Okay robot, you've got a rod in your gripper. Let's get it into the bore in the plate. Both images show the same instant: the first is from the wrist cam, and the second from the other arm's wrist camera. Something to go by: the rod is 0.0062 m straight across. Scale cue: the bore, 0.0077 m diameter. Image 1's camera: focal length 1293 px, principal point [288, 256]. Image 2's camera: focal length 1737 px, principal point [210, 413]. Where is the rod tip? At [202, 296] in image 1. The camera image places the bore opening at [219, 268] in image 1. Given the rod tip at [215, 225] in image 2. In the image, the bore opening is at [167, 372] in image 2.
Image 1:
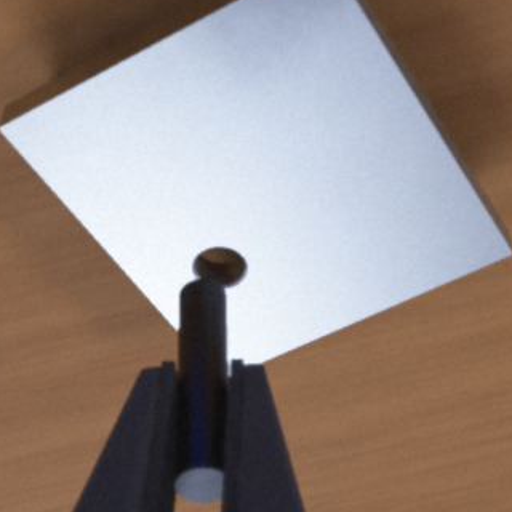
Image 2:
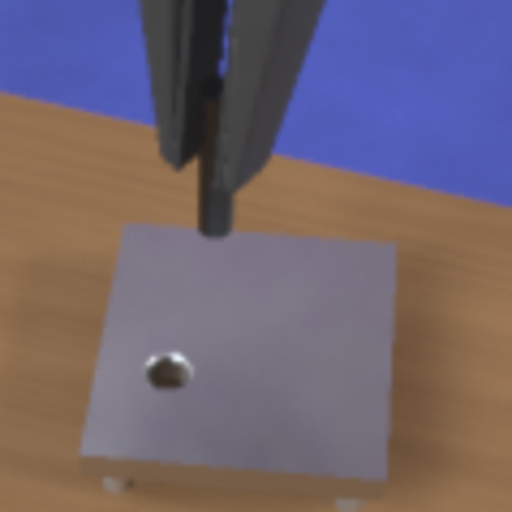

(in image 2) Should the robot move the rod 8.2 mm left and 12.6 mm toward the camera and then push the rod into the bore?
Not yet. Swing the rod's rear end 3° away from the camera, pivoting on its tip. Then make that move, and guide it straight in.
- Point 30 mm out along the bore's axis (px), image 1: [212, 416]
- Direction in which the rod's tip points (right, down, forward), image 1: [-0.05, -0.67, 0.74]
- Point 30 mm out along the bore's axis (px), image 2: [165, 248]
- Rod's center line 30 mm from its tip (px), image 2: [220, 91]
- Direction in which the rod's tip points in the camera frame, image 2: [-0.02, 0.61, 0.79]
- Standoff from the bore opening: 23.0 mm
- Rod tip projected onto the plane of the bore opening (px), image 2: [213, 319]
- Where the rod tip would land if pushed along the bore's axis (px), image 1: [209, 188]
